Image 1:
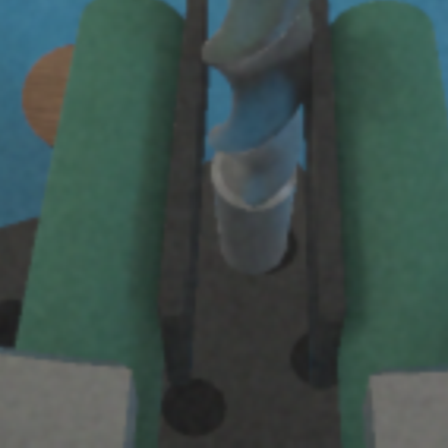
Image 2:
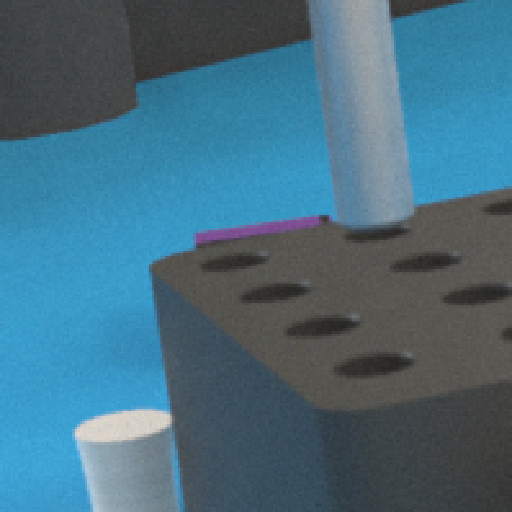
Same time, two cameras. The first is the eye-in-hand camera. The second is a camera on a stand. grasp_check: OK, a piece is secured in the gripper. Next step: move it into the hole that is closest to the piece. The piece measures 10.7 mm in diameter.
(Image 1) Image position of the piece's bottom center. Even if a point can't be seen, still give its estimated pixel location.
[252, 245]

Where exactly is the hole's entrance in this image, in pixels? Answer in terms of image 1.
[266, 244]

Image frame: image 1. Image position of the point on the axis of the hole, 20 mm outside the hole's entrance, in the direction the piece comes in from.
[267, 221]

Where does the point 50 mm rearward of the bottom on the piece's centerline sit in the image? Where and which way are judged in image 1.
[254, 168]

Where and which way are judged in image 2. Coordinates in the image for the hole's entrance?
[373, 364]

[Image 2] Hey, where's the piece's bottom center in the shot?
[377, 223]

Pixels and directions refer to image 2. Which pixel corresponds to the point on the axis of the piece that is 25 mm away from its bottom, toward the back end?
[353, 44]

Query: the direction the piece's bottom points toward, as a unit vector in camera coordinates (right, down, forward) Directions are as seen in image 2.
[0.14, 0.98, 0.15]

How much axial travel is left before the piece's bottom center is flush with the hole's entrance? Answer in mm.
18.5 mm

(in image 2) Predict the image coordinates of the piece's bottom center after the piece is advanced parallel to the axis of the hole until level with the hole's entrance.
[394, 353]

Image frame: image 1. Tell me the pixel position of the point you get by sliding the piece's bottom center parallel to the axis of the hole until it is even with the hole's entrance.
[252, 264]

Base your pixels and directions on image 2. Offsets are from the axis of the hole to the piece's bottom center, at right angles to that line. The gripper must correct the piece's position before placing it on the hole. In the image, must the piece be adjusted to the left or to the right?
To the left

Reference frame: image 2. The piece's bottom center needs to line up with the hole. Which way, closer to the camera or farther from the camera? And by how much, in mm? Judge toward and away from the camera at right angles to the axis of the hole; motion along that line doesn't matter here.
closer, 3.7 mm

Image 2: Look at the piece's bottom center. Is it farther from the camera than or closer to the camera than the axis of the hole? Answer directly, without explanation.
farther
